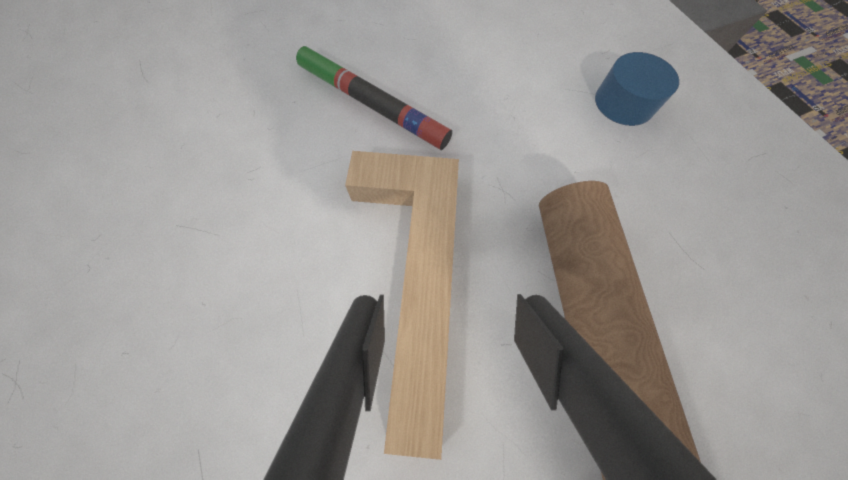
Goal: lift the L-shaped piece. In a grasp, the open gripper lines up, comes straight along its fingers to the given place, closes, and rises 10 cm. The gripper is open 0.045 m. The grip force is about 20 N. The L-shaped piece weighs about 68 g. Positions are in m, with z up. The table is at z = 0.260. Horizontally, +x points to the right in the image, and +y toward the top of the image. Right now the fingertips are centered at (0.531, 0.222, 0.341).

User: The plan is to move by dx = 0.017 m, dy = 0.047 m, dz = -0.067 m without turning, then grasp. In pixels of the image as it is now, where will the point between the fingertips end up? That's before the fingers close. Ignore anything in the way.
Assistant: (467, 253)

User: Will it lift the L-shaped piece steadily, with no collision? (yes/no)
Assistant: no
